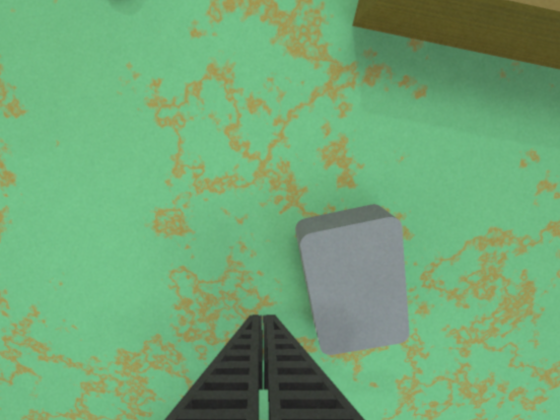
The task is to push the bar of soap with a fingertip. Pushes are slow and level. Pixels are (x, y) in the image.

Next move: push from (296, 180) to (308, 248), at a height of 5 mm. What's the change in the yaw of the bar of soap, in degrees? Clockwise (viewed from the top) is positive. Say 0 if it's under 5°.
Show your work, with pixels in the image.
In the image, it goes mostly down.
The center of mass is at (351, 281). Projected to the push's height, it's at (348, 275).
The push's line passes left of the center of mass.
Pushing down, left of the center of mass, turns it counterclockwise.
Answer: -10
